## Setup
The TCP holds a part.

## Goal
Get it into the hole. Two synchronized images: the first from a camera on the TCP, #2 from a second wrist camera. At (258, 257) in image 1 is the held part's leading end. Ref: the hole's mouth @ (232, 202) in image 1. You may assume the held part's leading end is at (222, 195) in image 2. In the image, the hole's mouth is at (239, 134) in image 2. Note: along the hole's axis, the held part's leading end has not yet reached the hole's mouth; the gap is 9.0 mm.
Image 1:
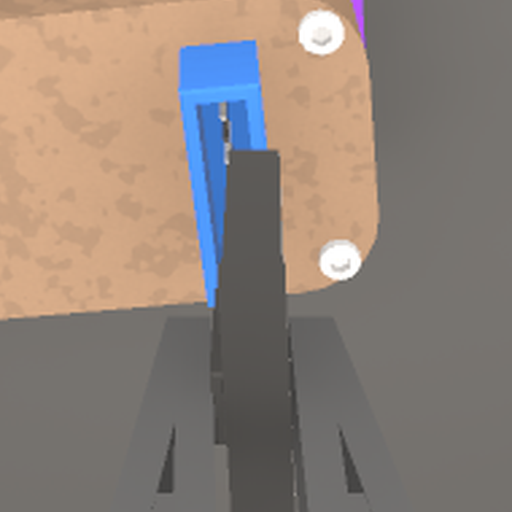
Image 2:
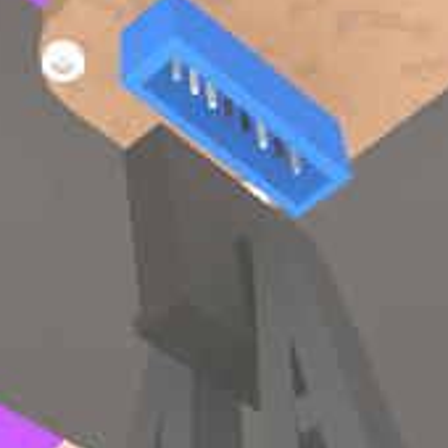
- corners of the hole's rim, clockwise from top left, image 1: (195, 104), (246, 99), (267, 292), (220, 297)
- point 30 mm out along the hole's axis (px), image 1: (240, 395)
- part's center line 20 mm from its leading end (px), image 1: (258, 380)
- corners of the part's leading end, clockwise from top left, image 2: (122, 148), (160, 119), (314, 238), (278, 263)
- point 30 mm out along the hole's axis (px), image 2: (263, 342)
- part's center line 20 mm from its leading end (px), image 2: (253, 345)
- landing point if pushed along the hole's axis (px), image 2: (217, 141)
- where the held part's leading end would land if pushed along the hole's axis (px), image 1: (255, 207)
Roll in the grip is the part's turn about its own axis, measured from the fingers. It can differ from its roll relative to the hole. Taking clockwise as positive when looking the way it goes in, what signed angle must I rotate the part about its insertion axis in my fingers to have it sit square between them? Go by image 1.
3°
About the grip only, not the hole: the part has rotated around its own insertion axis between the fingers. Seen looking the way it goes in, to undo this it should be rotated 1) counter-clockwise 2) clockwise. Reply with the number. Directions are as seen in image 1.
2
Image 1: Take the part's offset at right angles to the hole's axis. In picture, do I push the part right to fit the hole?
No
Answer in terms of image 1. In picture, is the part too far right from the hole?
Yes
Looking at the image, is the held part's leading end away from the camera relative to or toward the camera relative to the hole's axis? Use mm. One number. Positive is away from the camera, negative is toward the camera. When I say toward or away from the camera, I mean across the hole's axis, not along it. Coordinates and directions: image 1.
1.0
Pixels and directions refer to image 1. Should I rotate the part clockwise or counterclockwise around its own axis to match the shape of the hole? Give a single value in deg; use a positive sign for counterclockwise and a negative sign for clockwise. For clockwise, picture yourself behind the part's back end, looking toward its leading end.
3
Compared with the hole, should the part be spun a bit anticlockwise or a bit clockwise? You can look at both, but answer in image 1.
anticlockwise
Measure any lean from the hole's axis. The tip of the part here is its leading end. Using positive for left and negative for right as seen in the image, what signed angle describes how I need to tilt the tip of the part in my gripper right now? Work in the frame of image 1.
3°
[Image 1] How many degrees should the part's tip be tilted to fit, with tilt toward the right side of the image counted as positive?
-3°
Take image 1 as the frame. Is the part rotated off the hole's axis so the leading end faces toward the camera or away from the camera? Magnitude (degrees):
away, 5°
